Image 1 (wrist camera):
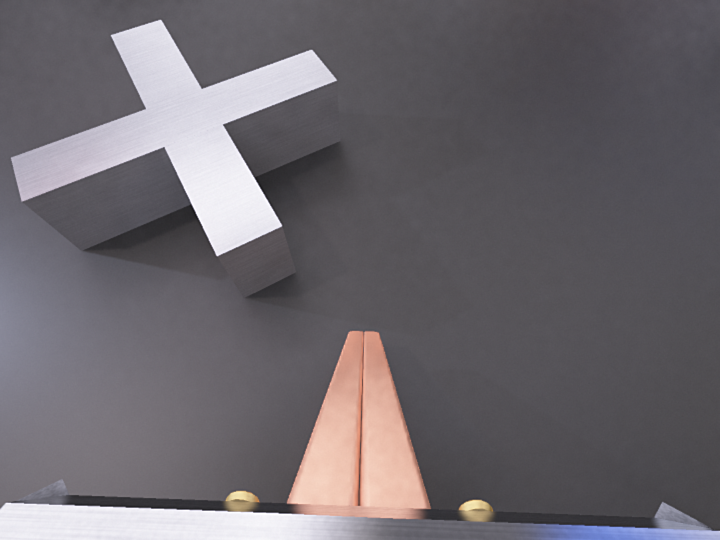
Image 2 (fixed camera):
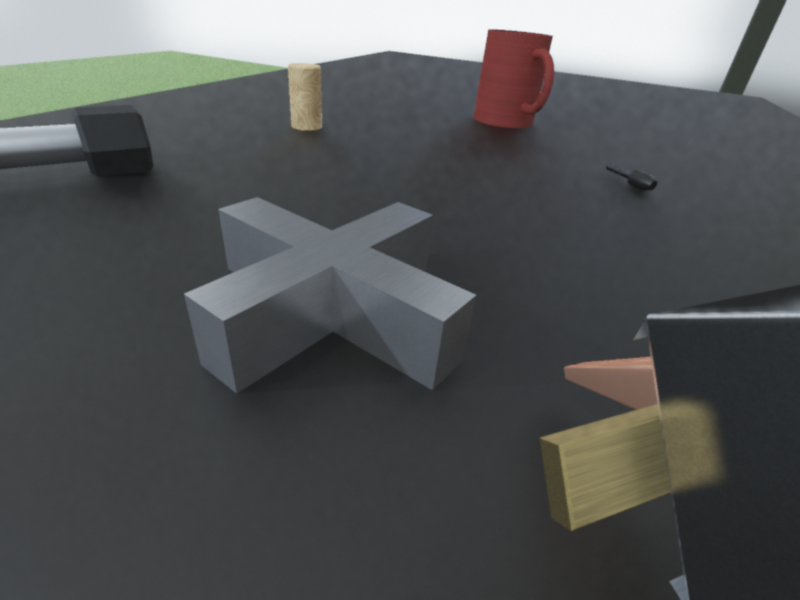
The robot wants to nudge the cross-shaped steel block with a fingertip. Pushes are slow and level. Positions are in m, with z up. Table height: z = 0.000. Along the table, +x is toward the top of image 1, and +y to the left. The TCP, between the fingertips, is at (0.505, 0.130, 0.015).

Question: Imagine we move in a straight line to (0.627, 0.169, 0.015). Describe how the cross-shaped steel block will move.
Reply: It slides, and turns counterclockwise by about 25° (seen from above).
